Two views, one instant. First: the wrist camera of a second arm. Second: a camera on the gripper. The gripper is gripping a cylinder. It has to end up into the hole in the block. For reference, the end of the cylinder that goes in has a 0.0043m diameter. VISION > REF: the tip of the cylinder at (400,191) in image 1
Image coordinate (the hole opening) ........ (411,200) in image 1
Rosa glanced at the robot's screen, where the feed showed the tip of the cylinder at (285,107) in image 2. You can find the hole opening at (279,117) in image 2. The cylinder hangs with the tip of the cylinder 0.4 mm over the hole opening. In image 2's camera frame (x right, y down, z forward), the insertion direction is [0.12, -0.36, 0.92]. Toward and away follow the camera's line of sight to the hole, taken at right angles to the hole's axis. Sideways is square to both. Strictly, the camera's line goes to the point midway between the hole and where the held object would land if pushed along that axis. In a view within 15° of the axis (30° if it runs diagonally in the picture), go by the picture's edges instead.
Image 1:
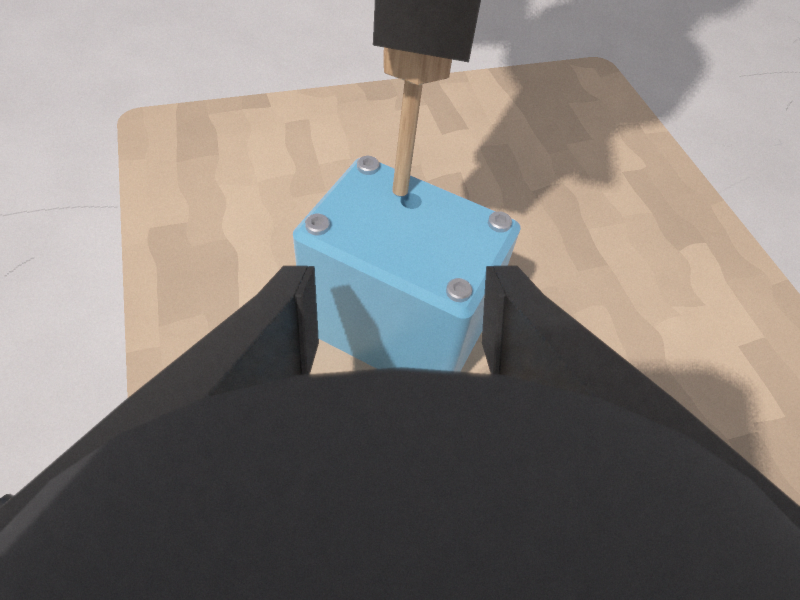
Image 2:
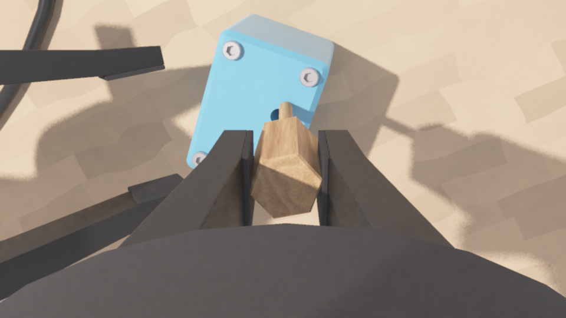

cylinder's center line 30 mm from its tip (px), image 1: (412,89)
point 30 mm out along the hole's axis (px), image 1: (422,107)
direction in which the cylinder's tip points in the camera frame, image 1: [-0.10, 0.66, 0.74]
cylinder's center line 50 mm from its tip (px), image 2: (285,165)
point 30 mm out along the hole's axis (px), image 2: (264,148)
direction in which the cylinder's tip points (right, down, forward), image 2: [0.00, -0.37, 0.93]
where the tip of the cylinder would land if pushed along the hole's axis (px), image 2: (285,107)
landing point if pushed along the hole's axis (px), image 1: (399,192)
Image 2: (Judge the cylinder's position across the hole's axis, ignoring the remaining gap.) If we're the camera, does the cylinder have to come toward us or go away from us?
away from us
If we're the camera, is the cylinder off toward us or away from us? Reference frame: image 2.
toward us
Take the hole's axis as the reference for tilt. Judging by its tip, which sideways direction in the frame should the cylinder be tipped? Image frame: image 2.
Right
